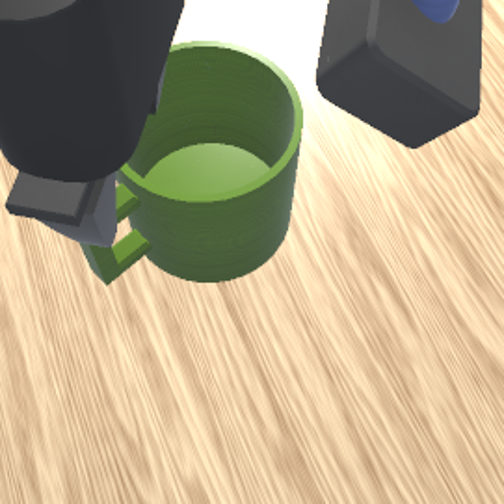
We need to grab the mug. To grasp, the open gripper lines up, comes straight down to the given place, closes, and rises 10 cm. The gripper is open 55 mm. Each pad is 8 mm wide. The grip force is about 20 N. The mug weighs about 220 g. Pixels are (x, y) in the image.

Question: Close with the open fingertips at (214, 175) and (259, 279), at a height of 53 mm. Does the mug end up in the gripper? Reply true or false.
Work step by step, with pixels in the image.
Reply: Way in: clear.
The fingers overlap it by 28 mm from their tips.
Width at the pads: 3 mm
Once gripped, the pads press on it head-on.
Weight: about 220 g
Center of mass: (198, 181), 39 mm horizontally from the middle of where it's gripped
The pads can hold that.
Answer: true
